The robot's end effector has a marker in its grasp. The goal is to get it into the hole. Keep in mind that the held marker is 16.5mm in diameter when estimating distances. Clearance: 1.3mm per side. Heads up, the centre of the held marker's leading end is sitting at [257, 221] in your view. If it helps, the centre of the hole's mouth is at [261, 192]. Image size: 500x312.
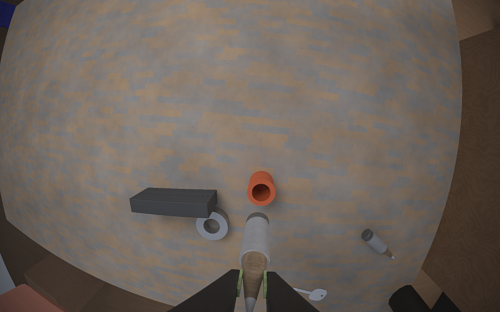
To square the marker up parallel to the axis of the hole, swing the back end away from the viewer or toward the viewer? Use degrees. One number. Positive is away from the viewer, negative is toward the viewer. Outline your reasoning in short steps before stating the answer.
Leading end at [257, 221]
50 mm back along its center line: [253, 265]
If it were straight, that would be at [255, 262]
The difference has a component of 2.7 px away from the viewer
At about 1.46 px/mm, that's 2.7 / 1.46 = 1.8 mm
Its back end leans asin(1.8 / 50) = 2° that way, so its leading end points toward the viewer
=> -2
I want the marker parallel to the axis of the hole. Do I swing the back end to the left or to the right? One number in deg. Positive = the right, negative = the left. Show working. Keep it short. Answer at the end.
Leading end at [257, 221]
50 mm back along its center line: [253, 265]
If it were straight, that would be at [255, 262]
The difference has a component of 1.6 px to the left
At about 1.92 px/mm, that's 1.6 / 1.92 = 0.8 mm
Its back end leans asin(0.8 / 50) = 1° that way, so its leading end points to the right
=> 1
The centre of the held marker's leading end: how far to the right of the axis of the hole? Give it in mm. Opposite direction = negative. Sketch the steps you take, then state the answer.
Leading end at [257, 221], hole at [261, 192]
Gap along the axis ≈ 63.7 mm
Pushed straight in, it lands at [259, 193]
Its miss has a component of 1.9 px to the left
Scale that way ≈ 0.99 px/mm
Offset = 1.9 / 0.99 = 1.9 mm
=> -1.9
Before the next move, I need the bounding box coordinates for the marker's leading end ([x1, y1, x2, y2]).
[247, 212, 267, 229]
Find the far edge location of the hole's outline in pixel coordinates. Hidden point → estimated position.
[260, 201]
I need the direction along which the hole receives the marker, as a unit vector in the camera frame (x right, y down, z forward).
[0.04, -0.16, 0.99]
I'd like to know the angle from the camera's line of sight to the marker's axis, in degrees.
28
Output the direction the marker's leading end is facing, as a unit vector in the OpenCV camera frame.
[0.06, -0.20, 0.98]
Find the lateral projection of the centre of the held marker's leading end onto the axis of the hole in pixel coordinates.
[260, 219]
